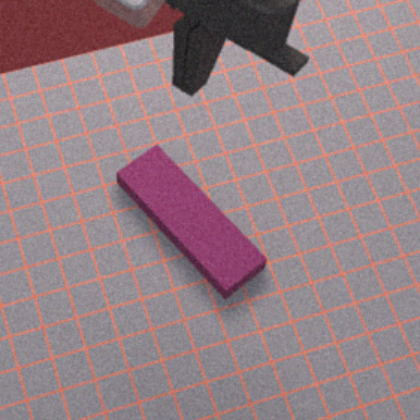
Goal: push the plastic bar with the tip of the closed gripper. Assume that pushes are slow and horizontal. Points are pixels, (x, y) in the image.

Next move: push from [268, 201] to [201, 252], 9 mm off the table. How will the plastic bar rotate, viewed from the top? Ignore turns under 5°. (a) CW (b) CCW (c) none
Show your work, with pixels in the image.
In the image, it goes mostly left.
The center of mass is at [190, 220].
The push's line passes below the center of mass.
Pushing left, below the center of mass, turns it clockwise.
Answer: a
